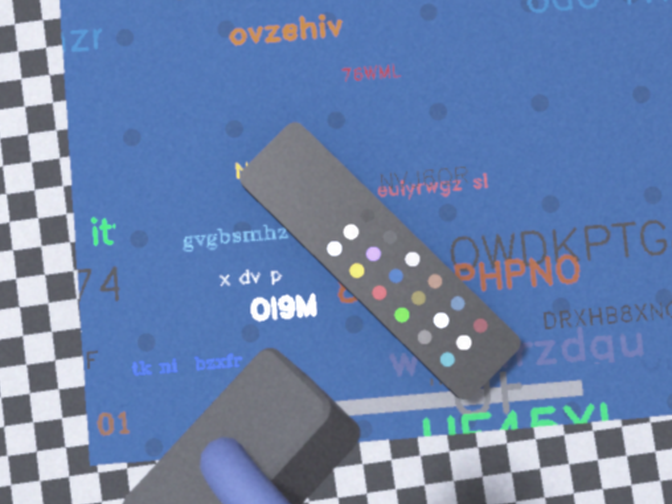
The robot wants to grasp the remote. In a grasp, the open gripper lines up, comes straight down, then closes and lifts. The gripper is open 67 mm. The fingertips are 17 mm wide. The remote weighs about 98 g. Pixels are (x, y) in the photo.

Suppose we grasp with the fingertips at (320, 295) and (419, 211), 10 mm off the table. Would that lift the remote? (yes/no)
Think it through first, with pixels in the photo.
Way in: clear.
The fingers overlap it by 8 mm from their tips.
Width at the pads: 44 mm
Once gripped, the pads press on it about 5° from head-on.
Weight: about 98 g
Center of mass: (378, 260), 5 mm horizontally from the middle of where it's gripped
The pads can hold that.
Answer: yes
